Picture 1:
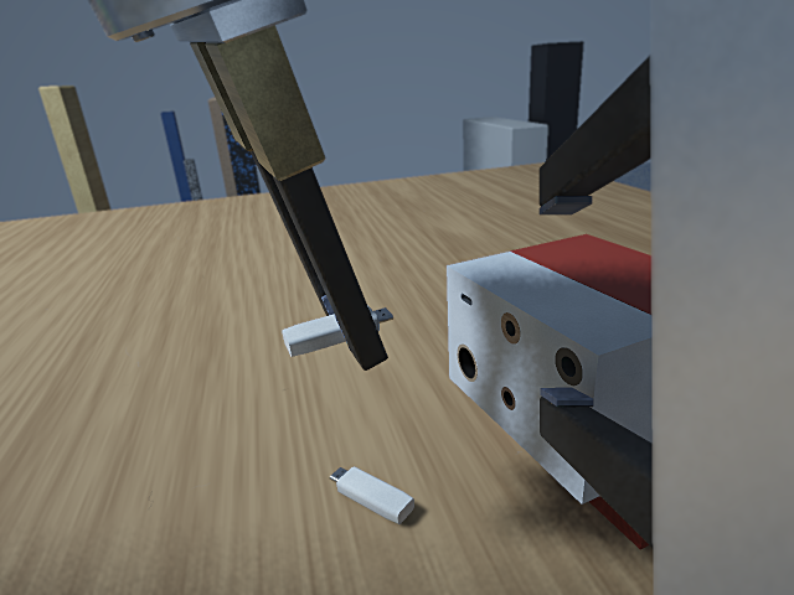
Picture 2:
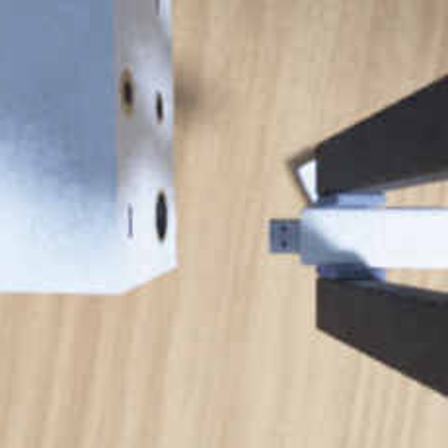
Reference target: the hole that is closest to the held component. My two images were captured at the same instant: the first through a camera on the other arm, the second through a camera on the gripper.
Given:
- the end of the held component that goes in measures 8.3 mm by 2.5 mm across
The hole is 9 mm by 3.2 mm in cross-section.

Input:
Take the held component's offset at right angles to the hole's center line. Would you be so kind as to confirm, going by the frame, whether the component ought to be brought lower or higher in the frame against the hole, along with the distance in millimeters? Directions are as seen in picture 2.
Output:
Higher, 4 mm

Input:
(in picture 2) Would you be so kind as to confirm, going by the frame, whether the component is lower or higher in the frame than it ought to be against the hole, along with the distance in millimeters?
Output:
Lower, 4 mm

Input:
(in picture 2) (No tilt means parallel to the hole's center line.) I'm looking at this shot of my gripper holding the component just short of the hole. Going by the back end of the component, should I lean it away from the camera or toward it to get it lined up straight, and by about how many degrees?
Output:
Toward the camera, 3°

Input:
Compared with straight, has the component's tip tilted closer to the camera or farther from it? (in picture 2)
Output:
Closer to the camera.

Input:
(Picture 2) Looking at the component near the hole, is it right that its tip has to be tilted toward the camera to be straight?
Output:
No
